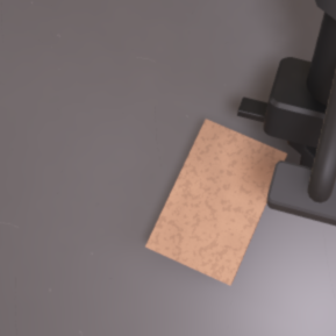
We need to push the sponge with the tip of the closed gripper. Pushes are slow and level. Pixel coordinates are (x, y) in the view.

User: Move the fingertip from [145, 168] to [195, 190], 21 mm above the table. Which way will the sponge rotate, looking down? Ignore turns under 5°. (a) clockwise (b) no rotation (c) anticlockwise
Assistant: b

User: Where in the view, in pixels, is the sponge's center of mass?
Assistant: [219, 201]

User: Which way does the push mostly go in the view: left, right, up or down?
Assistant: right
